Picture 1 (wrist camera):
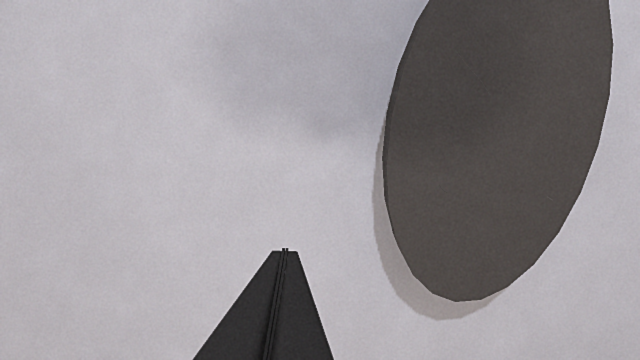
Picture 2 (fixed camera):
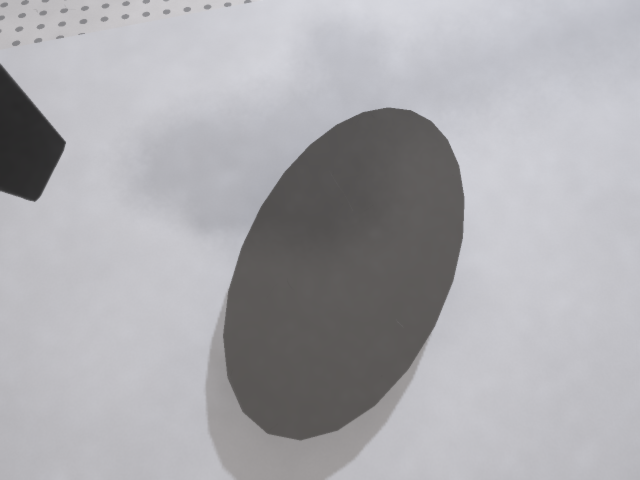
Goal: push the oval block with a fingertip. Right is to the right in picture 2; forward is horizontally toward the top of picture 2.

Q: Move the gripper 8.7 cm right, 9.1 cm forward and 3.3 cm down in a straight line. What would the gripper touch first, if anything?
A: Nothing
